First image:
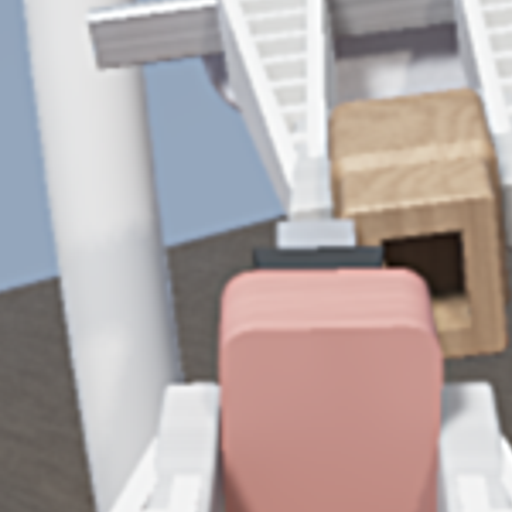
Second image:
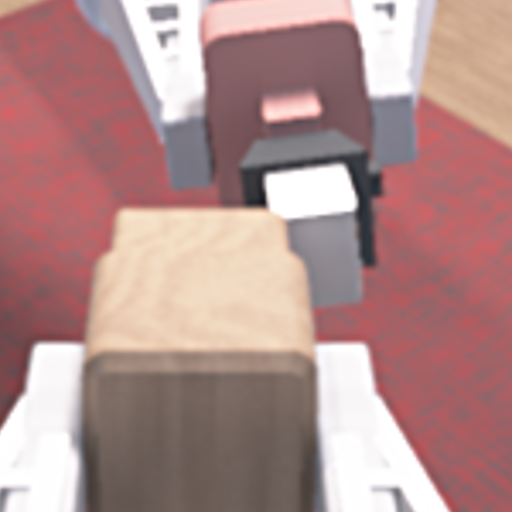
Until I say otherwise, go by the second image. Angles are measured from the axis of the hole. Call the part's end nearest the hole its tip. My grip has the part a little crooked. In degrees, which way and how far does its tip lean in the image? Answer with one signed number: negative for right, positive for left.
-2.1°

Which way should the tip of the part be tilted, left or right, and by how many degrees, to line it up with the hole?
Left, 2.1 degrees

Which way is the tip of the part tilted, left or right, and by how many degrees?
Right, 2.1 degrees

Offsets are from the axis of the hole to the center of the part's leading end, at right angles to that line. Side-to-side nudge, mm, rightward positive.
-13.2 mm

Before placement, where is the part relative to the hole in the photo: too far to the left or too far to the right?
It's too far to the right.

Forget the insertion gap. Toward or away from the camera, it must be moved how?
Away from the camera
